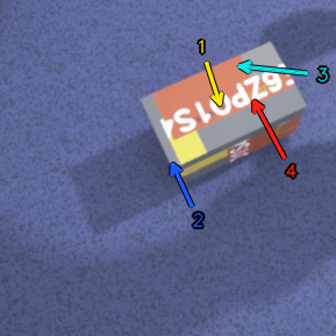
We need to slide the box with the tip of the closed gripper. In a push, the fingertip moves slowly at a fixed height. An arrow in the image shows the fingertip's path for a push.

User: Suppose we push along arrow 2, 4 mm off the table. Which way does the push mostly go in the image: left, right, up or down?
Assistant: up

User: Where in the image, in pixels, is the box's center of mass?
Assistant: (224, 116)

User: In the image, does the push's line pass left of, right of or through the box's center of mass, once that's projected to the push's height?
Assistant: Left of it

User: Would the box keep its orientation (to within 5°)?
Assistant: No.
